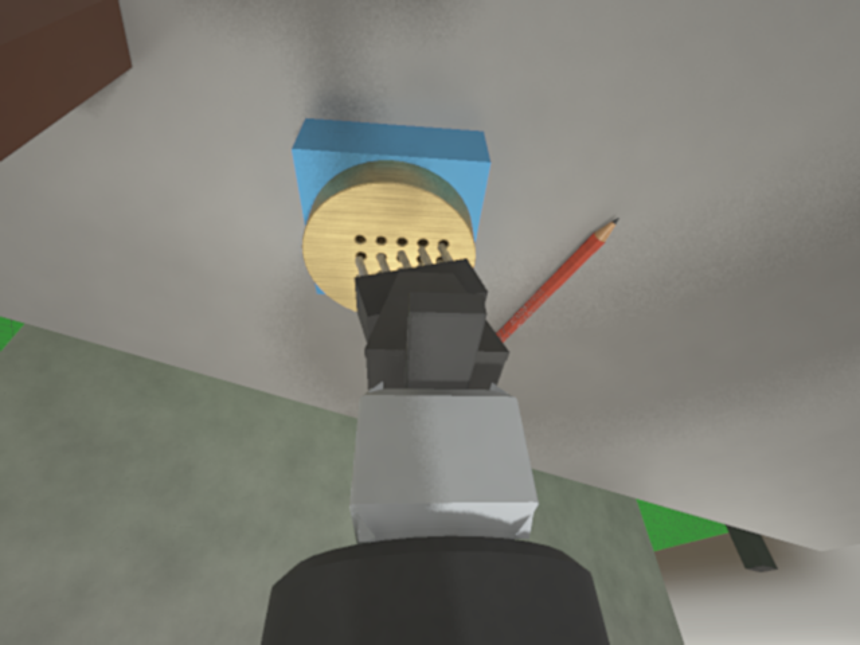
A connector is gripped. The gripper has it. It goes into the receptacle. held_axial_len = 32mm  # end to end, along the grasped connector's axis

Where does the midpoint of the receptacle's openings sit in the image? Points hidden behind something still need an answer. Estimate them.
(401, 250)

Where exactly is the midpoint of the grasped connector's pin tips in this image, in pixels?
(400, 261)

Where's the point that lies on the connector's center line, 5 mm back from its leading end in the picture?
(404, 269)

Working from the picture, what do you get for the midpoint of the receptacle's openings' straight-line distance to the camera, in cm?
16.5 cm

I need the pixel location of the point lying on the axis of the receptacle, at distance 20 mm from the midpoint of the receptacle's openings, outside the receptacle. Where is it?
(400, 285)

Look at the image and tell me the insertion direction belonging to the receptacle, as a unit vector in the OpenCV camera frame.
[-0.01, -0.75, 0.67]

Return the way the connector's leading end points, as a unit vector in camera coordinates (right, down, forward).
[-0.33, -0.71, 0.62]

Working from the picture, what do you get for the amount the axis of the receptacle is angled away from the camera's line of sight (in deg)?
38

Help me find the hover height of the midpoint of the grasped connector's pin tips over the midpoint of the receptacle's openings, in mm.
6.8

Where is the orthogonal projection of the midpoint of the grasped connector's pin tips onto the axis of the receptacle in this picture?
(401, 261)

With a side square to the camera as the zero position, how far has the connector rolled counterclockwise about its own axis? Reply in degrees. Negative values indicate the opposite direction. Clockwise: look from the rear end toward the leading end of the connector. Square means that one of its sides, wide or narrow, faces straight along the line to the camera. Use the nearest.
-21

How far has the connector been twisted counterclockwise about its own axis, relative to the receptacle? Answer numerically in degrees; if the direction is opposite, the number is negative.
0

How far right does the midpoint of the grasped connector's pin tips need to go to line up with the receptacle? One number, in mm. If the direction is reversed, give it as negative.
0.2

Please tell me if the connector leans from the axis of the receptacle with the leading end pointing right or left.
Left

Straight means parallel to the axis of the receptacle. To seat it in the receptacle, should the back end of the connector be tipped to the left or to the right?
left
